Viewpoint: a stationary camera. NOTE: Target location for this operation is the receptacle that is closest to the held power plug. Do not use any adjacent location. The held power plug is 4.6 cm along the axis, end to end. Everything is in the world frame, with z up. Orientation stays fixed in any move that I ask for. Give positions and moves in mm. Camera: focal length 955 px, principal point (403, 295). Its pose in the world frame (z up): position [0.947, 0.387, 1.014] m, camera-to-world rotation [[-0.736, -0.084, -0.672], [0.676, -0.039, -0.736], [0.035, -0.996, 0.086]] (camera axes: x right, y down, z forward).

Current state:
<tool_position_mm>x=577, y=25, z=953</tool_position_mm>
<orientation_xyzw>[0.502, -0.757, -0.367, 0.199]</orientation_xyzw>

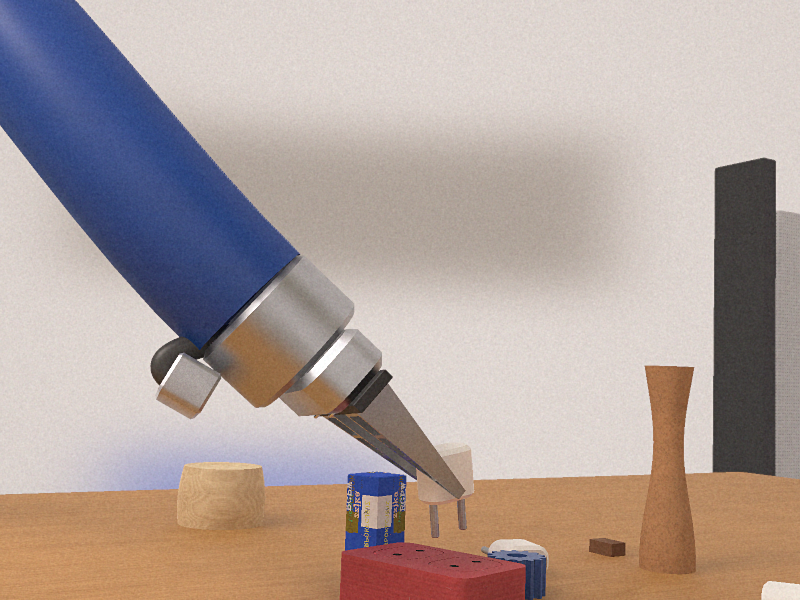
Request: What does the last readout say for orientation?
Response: [0.502, -0.757, -0.367, 0.199]
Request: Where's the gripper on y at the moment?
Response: 25
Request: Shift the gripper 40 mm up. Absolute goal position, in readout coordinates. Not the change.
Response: x=577, y=25, z=993
